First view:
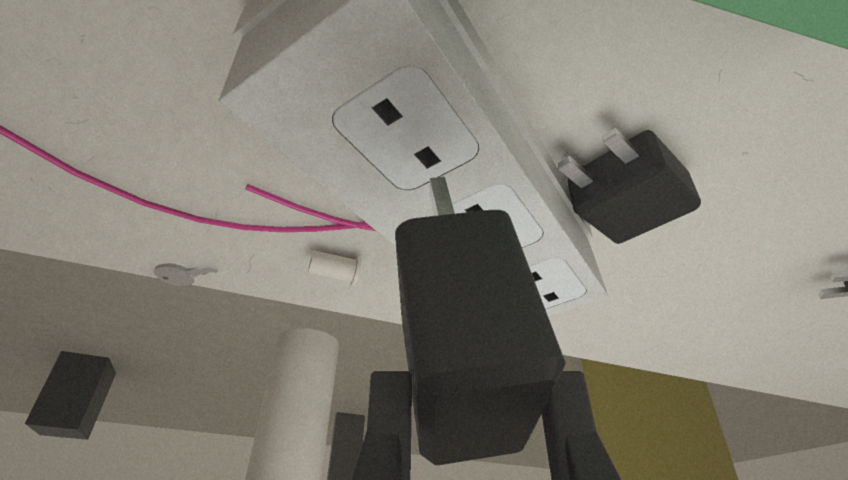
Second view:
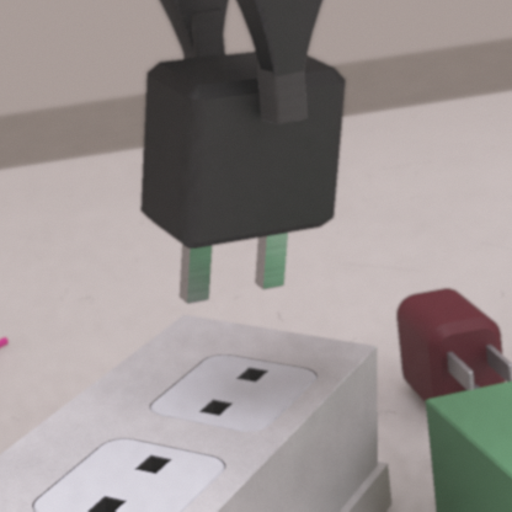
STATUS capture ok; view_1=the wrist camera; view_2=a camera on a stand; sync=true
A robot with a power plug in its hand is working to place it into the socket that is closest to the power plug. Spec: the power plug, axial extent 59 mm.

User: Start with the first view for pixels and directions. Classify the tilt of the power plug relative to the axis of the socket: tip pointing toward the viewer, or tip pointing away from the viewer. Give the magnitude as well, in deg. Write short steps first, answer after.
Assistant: If it were straight, the power plug would be seen about 48° from end-on
It's seen about 46° from end-on
Its rear end leans 48 - 46 = 2° toward the viewer, so its tip points away from the viewer
Answer: away, 2°

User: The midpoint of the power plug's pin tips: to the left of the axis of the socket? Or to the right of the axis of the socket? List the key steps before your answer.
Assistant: Tip at (436, 214), socket at (408, 136)
Gap along the axis ≈ 30.1 mm
Pushed straight in, it lands at (429, 144)
Its miss has a component of 20.0 px to the right
Scale that way ≈ 3.15 px/mm
Offset = 20.0 / 3.15 = 6.3 mm
Answer: right

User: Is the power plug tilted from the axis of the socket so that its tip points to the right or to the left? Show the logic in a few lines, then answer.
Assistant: Tip at (436, 214)
50 mm back along its center line: (475, 383)
If it were straight, that would be at (453, 390)
The difference has a component of 22.3 px to the right
At about 4.75 px/mm, that's 22.3 / 4.75 = 4.7 mm
Its rear end leans asin(4.7 / 50) = 5° that way, so its tip points to the left
Answer: left

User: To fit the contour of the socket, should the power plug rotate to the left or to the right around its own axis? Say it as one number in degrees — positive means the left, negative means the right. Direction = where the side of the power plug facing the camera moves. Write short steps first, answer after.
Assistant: Across its tip, its midline runs from (429, 215) to (443, 213)
Matched to the socket, that would run from (430, 218) to (442, 211)
So it's rolled about 33° to the right
Answer: 33

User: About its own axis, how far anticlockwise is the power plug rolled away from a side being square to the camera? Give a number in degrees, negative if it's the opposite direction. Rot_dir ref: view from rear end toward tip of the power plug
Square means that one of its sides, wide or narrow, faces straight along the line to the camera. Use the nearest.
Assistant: -10

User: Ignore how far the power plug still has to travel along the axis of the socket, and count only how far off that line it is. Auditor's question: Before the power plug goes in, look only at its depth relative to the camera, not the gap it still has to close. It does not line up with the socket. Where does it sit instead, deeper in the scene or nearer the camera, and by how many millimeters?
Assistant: Deeper in the scene, 4.0 mm

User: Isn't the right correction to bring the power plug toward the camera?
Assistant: Yes
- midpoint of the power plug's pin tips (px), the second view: (232, 293)
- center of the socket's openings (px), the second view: (234, 390)
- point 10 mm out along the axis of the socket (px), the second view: (233, 355)
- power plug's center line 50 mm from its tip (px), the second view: (244, 103)
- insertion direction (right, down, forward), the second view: [0.05, 0.96, 0.27]
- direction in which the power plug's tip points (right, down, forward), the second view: [-0.04, 0.95, 0.32]
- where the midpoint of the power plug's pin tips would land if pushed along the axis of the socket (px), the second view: (235, 403)
